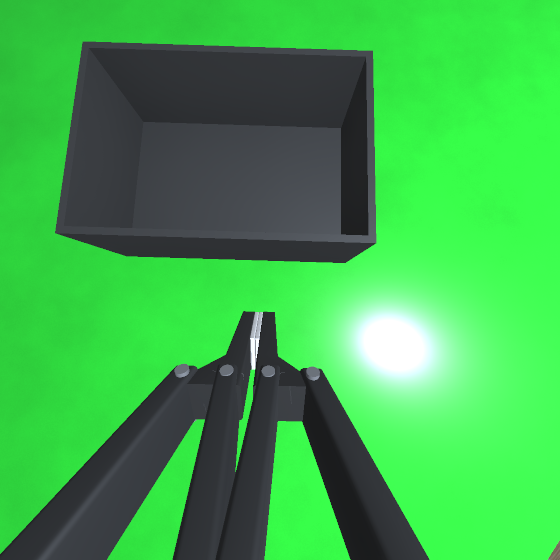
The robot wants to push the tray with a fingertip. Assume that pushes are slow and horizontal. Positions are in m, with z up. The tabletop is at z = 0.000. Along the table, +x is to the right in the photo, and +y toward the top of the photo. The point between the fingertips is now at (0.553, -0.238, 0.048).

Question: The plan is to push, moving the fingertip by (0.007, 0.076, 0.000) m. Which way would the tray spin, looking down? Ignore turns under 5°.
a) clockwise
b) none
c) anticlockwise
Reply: c

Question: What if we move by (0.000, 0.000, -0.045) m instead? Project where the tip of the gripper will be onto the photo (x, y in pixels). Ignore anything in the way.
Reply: (264, 320)

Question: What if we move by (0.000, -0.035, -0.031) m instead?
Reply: (262, 377)
